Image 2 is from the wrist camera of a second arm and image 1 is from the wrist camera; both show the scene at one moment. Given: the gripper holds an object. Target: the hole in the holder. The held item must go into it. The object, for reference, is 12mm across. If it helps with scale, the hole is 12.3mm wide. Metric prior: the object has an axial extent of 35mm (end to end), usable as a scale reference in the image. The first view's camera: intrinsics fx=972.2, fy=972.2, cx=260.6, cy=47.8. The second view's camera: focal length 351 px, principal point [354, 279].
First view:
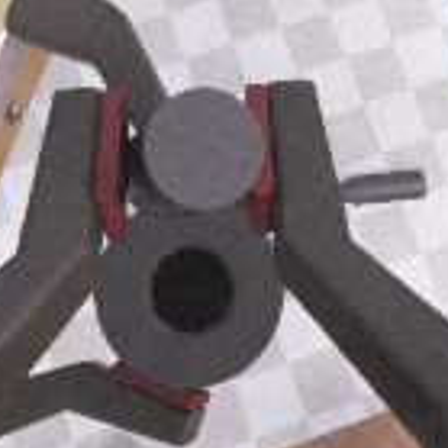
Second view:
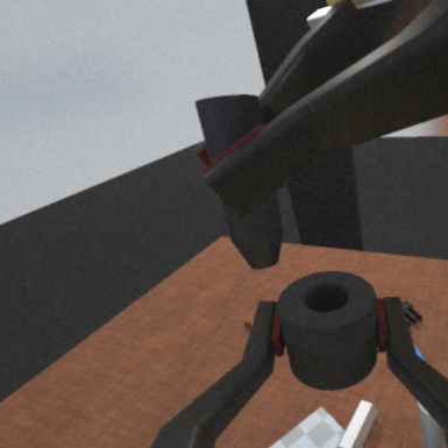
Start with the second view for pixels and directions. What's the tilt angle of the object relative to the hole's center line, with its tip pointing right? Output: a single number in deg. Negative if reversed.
1

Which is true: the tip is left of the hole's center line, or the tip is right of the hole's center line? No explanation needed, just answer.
Left

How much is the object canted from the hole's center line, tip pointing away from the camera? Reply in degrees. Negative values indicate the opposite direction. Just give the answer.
-12

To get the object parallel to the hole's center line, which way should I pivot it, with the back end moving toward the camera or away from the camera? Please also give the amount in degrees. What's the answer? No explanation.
Toward, 12°

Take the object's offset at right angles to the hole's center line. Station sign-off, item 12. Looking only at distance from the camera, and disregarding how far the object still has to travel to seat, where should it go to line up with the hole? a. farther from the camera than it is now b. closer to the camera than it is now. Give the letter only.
a

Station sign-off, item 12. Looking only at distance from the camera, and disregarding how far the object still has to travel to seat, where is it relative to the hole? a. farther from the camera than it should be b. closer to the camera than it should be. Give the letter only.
b
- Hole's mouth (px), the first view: [189, 289]
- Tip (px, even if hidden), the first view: [158, 175]
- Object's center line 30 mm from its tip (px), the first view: [196, 152]
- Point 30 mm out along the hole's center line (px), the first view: [177, 295]
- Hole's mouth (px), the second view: [326, 296]
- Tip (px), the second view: [264, 264]
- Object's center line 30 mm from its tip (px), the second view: [233, 125]
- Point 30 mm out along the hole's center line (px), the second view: [314, 193]
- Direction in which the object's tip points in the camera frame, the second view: [0.12, 0.92, 0.38]
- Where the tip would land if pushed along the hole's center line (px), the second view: [276, 319]
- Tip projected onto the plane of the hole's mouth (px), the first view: [166, 186]
